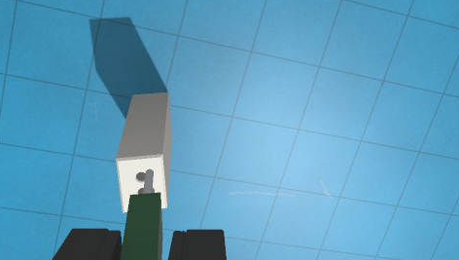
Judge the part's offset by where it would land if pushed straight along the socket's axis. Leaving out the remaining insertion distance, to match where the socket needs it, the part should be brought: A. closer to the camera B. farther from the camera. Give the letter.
B

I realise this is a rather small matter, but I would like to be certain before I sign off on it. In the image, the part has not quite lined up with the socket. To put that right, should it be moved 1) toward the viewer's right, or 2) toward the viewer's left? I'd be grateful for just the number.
2

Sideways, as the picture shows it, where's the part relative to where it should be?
Too far right

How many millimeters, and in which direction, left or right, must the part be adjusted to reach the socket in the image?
1 mm, left
